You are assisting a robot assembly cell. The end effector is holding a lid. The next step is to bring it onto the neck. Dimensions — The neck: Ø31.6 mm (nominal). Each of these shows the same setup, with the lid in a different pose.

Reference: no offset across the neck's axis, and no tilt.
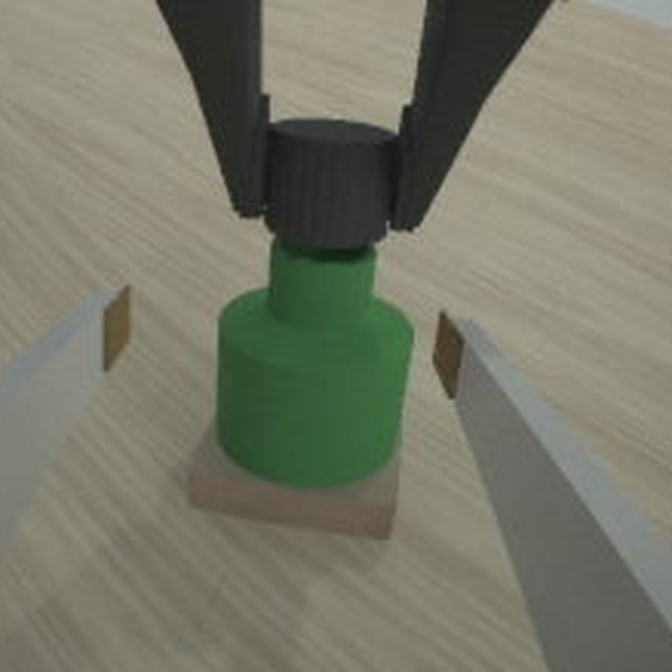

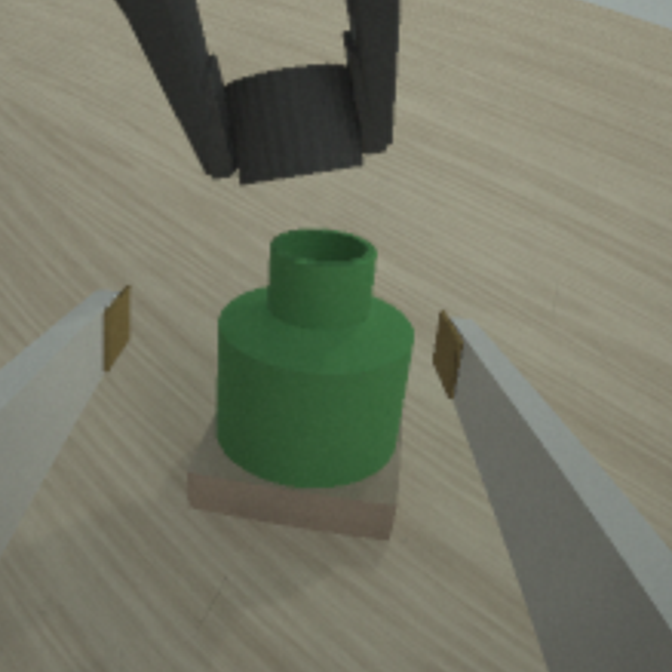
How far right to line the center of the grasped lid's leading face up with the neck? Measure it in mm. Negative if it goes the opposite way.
7.9
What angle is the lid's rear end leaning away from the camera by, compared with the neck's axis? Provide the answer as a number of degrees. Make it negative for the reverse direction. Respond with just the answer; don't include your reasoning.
14
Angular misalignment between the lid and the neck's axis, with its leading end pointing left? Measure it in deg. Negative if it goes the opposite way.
-14

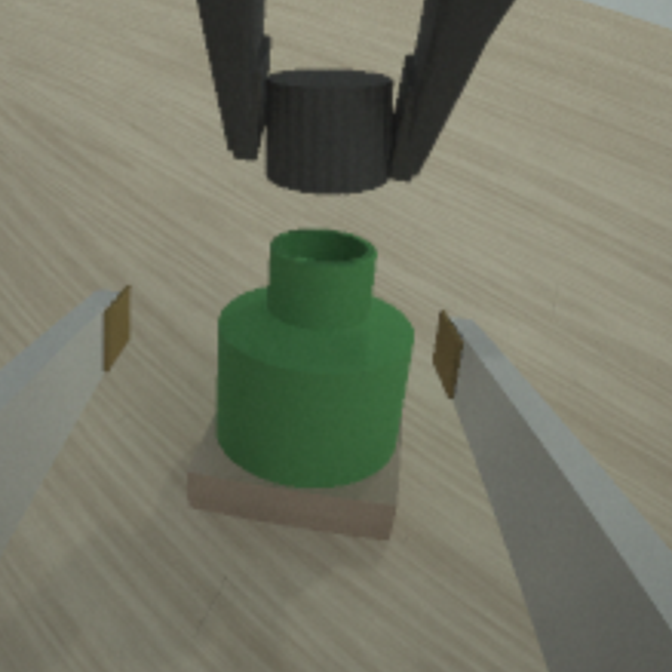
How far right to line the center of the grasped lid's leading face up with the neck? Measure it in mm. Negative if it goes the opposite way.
0.7
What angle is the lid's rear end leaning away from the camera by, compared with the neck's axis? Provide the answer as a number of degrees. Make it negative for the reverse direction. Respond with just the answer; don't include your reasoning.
-3
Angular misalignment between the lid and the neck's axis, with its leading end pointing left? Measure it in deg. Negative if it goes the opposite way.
-3

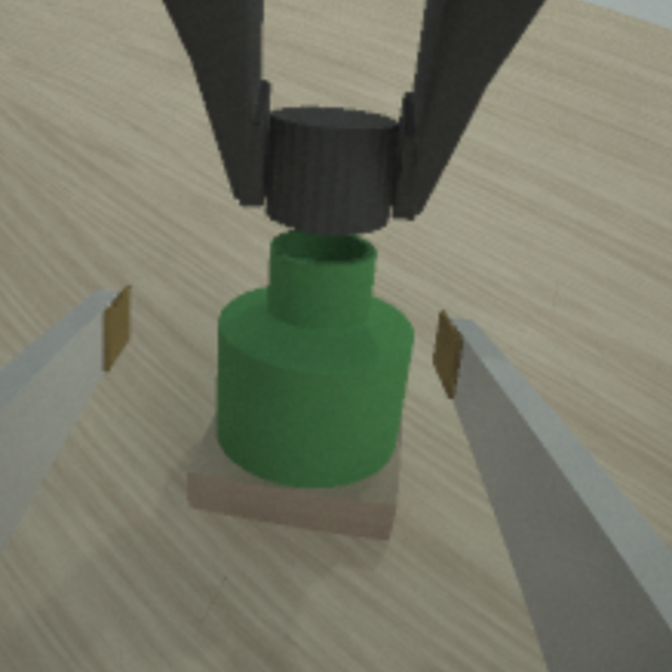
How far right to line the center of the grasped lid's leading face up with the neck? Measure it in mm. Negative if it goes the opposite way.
0.0
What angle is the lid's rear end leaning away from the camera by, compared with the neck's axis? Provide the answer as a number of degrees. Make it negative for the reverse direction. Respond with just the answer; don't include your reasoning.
0
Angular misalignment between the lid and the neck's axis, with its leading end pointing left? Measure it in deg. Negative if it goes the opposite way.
0

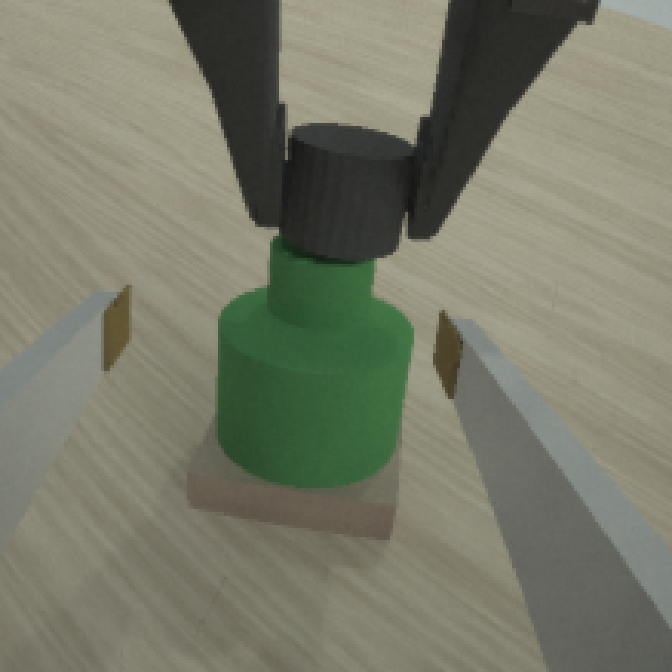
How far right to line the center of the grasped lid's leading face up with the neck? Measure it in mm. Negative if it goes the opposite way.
-3.9
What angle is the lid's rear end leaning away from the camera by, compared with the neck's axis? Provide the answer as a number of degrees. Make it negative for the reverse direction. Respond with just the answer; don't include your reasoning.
-3
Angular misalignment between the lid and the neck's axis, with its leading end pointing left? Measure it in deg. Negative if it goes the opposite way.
4

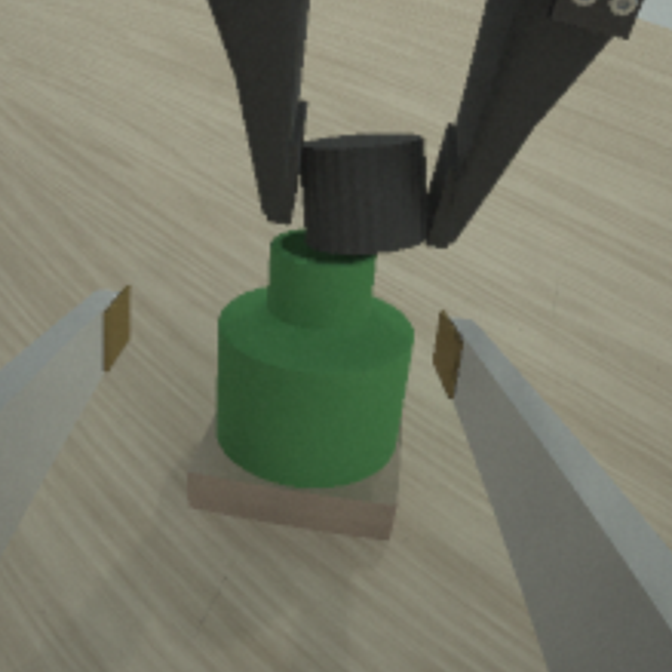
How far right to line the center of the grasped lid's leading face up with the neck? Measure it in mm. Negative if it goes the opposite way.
-12.3
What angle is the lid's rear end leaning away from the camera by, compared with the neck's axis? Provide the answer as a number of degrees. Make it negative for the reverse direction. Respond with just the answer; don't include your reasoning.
5
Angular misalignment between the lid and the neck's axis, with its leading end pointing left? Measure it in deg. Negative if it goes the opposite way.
-9

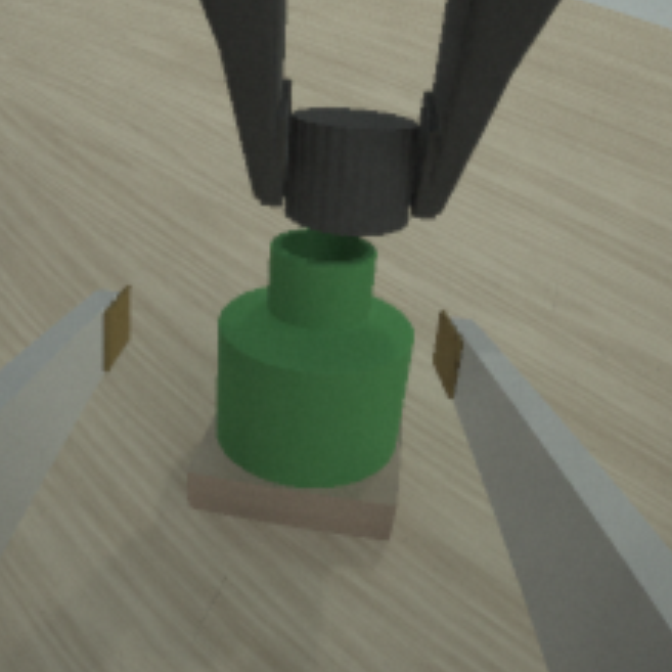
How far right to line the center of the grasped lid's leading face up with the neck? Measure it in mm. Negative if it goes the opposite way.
-5.7
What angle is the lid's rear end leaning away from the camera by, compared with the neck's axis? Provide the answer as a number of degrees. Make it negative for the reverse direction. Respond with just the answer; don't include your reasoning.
0
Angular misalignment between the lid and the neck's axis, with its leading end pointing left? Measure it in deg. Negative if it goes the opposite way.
-1

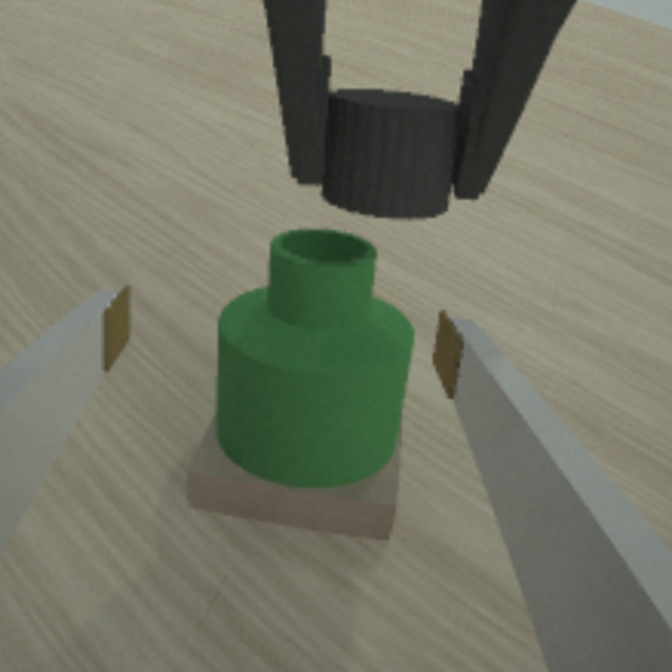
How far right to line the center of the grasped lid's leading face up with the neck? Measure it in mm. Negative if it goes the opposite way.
-16.0
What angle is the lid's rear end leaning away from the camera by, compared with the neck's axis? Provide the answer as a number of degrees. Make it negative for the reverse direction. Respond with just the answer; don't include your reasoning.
0
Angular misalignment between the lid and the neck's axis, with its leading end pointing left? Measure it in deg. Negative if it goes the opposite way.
0
